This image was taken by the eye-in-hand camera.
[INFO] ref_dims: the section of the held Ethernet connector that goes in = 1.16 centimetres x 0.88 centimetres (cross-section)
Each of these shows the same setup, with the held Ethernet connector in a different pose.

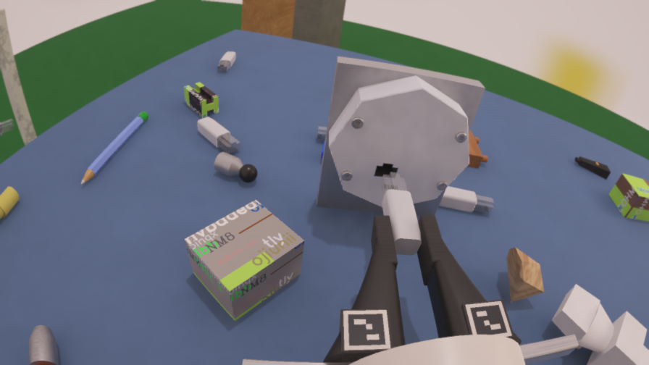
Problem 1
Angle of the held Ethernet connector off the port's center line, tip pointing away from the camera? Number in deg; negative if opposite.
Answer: 0
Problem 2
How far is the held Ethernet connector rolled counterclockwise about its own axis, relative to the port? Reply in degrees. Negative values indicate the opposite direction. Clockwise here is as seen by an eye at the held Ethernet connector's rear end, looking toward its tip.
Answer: -1
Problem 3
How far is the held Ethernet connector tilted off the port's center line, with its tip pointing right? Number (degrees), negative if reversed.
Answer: 0
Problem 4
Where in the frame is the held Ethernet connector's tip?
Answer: [392, 180]

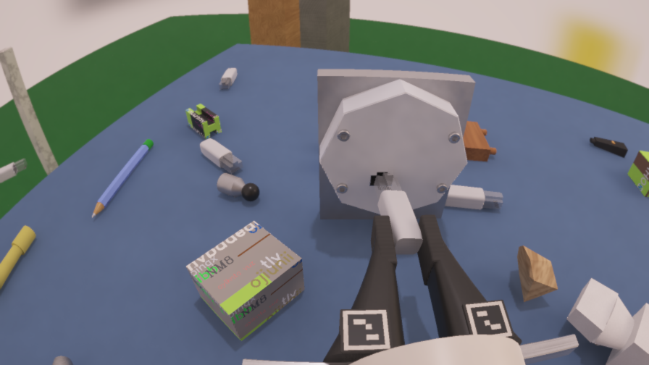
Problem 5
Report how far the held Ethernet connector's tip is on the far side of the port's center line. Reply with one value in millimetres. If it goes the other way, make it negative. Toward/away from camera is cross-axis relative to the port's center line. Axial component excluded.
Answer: -0.4
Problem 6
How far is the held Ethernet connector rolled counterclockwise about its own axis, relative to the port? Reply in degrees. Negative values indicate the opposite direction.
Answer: -9
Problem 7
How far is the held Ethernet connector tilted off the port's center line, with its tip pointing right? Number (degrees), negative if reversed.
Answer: -6
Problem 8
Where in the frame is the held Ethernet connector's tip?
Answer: [385, 180]

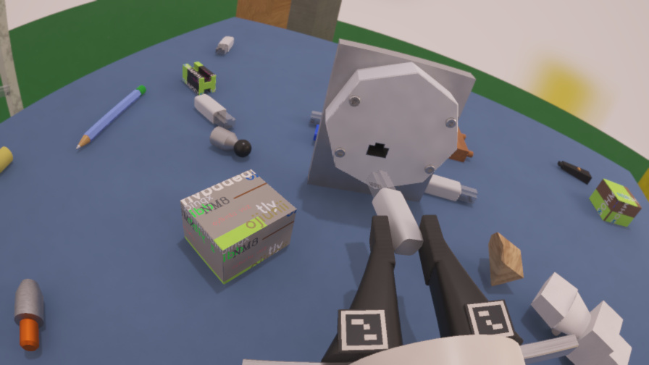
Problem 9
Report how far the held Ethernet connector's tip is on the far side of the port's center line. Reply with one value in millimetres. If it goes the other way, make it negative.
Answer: 0.8
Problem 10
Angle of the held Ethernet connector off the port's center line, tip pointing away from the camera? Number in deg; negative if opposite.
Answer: -6
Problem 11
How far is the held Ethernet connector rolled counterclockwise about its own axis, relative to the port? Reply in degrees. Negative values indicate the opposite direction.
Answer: -14
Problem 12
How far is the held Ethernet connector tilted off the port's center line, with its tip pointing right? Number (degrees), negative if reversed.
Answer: -11
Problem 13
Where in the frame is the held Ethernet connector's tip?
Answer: [377, 178]
